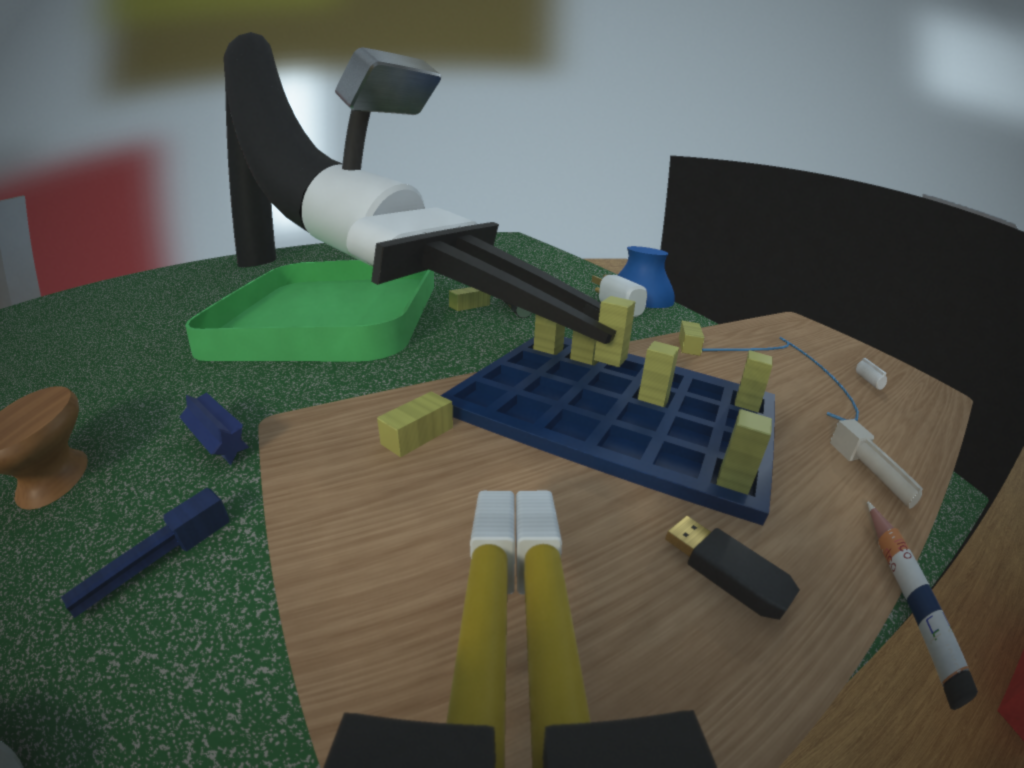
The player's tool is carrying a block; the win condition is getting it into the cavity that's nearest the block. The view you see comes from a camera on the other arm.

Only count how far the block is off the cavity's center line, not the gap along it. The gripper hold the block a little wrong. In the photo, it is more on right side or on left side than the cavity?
Left side
